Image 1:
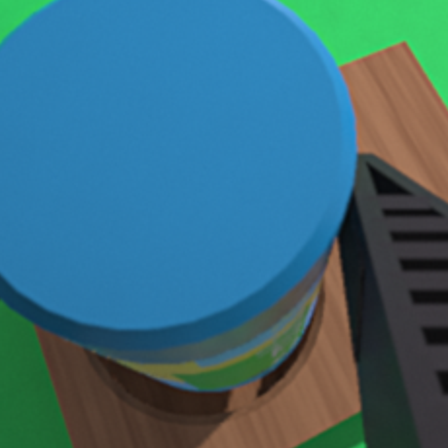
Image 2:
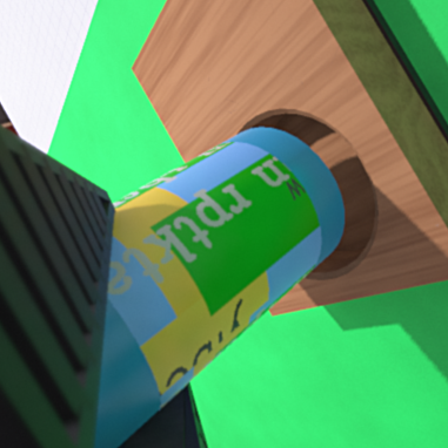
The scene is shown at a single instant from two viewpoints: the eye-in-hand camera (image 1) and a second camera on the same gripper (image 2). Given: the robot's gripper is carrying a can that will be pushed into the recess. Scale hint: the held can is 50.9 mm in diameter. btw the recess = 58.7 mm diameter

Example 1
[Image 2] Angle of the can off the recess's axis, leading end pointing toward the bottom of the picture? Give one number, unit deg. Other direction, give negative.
-5.2
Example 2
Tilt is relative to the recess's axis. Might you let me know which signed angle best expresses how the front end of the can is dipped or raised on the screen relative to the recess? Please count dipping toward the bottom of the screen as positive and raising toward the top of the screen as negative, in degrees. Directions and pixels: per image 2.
-5.2°
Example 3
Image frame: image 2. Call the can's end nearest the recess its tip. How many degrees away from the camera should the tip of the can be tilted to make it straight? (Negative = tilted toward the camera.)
2.2°
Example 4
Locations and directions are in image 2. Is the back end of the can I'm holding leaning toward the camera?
No.
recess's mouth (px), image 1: (202, 287)
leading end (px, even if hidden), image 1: (213, 280)
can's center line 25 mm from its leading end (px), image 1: (204, 258)
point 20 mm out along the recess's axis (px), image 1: (202, 271)
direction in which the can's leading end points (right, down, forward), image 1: [0.00, 0.44, 0.90]
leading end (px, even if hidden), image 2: (279, 197)
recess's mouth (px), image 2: (290, 199)
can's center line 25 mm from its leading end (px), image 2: (230, 231)
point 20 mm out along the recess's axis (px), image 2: (252, 221)
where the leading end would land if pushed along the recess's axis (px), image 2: (287, 192)
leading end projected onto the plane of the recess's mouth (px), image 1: (212, 283)
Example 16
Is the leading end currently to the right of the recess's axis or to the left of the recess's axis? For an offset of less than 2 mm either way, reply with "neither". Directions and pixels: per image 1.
right
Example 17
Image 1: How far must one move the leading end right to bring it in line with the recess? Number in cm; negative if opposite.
-0.3
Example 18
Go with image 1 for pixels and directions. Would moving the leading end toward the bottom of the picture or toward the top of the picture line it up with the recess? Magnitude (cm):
0.1 cm down
